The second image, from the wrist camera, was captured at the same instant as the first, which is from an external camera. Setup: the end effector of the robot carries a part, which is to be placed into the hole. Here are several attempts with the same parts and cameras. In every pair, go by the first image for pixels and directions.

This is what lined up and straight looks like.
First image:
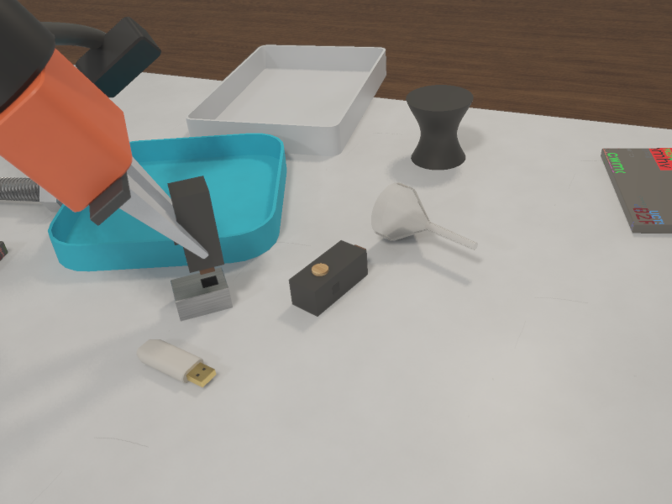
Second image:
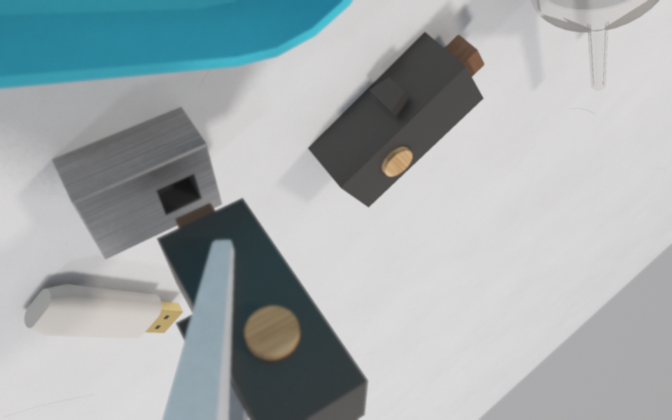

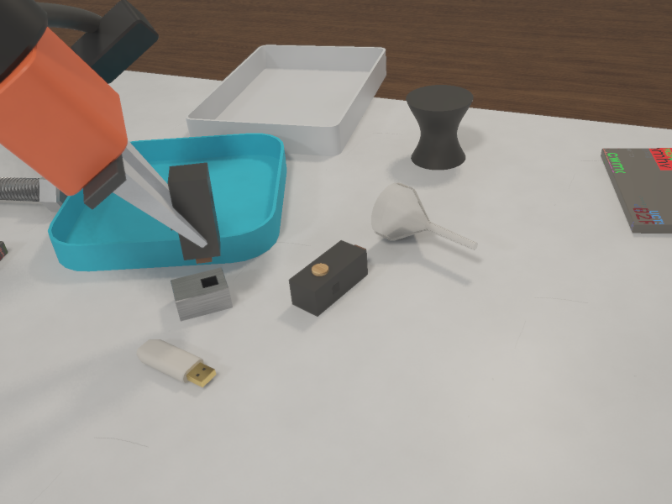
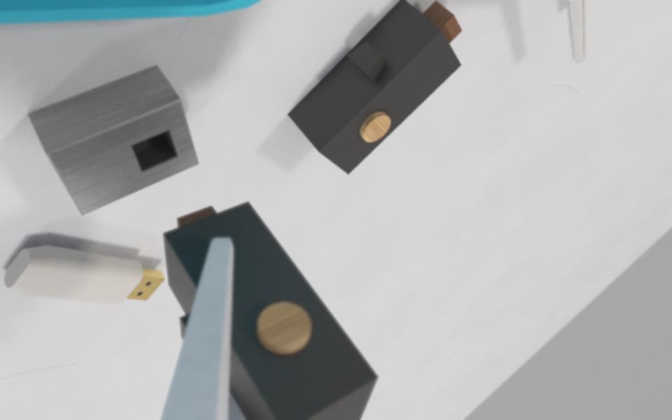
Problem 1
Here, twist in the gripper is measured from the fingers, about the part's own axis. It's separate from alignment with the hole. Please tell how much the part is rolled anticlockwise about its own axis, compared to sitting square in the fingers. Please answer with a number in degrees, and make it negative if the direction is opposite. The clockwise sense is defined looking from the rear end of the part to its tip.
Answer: -10
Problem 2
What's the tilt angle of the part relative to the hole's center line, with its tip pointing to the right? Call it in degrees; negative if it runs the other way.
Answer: -2
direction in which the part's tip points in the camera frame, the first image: [0.04, 0.82, 0.57]
